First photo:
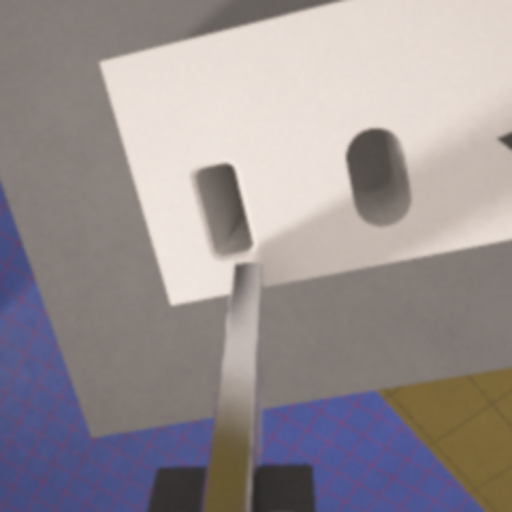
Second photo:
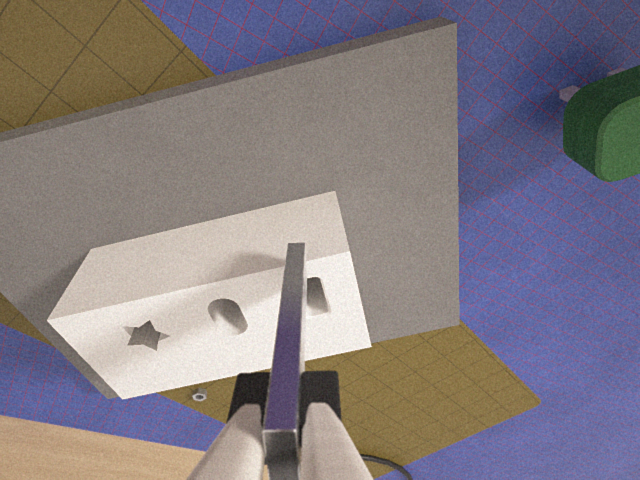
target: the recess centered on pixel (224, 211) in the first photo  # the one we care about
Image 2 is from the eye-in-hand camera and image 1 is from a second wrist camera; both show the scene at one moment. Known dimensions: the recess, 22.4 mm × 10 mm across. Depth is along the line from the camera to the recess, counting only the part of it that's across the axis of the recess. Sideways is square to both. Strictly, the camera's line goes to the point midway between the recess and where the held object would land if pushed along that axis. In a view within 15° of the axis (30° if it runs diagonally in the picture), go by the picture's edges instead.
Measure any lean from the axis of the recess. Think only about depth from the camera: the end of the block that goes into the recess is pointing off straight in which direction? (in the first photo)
Toward the camera
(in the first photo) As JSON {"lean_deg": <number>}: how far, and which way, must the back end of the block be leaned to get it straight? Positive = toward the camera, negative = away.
{"lean_deg": 7}
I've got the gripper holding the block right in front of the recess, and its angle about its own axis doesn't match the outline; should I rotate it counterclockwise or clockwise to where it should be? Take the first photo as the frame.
Rotate it 12° counterclockwise.
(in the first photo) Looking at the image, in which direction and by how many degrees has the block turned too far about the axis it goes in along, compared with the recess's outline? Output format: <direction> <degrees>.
clockwise 12
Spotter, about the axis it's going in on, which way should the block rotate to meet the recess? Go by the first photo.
Counterclockwise
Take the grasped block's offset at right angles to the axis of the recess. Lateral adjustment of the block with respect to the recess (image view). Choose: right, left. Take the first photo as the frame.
Left
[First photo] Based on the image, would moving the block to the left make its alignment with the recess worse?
No
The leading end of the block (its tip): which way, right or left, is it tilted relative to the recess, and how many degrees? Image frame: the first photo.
Left, 8°
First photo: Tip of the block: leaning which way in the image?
Left
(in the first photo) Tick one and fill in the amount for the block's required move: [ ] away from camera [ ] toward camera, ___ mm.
Toward camera, 16 mm
